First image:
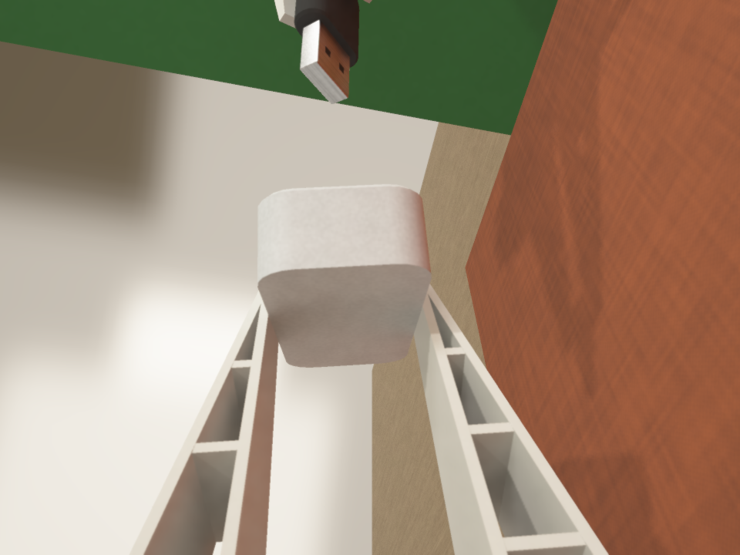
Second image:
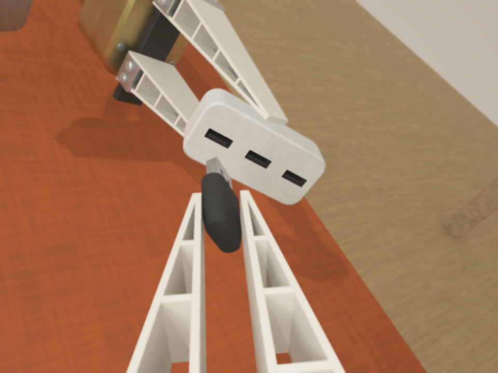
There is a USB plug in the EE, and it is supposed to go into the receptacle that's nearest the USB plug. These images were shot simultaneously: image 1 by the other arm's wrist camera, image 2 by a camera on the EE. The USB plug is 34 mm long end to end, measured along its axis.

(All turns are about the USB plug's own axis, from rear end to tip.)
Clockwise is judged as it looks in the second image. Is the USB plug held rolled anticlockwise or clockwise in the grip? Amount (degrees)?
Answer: 25° anticlockwise
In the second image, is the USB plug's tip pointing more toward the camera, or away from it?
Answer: Away
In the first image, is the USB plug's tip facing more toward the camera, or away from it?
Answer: Toward
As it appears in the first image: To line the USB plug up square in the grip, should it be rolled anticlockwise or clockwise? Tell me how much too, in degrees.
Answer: 25° anticlockwise
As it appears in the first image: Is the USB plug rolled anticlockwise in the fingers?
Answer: No
